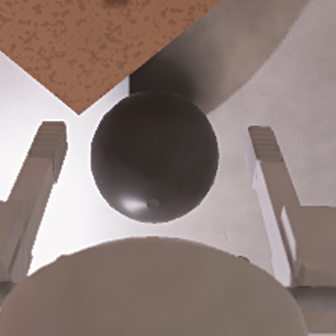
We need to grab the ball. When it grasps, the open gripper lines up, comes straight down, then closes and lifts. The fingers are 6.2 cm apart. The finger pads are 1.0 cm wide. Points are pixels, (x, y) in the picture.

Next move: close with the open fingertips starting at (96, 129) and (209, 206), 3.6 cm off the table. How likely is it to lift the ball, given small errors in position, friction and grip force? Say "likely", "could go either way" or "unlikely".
could go either way
